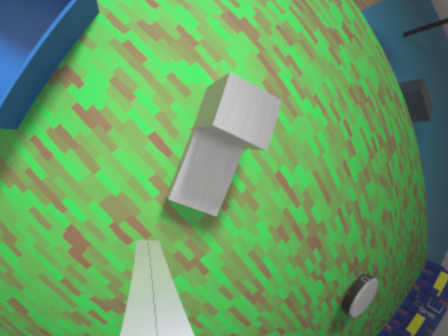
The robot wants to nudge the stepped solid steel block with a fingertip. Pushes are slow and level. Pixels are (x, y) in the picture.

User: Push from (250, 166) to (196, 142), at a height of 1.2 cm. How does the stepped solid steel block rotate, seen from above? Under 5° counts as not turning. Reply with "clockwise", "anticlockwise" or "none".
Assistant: clockwise
